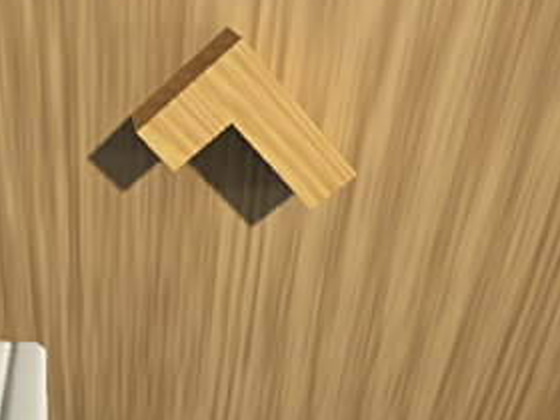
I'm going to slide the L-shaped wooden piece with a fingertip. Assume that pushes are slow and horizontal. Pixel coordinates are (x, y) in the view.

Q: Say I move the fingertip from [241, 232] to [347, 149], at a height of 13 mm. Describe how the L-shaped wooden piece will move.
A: It slides, and turns counterclockwise by about 30° (seen from above).
